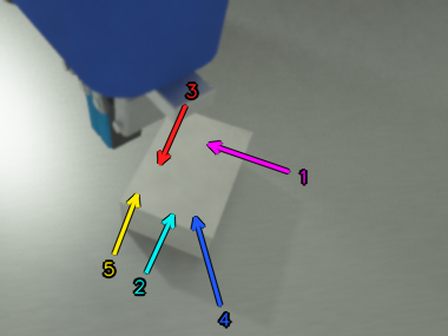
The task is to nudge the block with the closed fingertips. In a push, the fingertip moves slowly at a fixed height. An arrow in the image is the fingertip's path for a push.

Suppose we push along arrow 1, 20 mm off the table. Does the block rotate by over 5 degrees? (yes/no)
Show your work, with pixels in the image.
The push goes from (287, 171) to (209, 144).
In the image, it goes mostly left.
The center of mass is at (187, 179).
The push's line passes above the center of mass.
Pushing left, above the center of mass, turns it counterclockwise.
Answer: yes
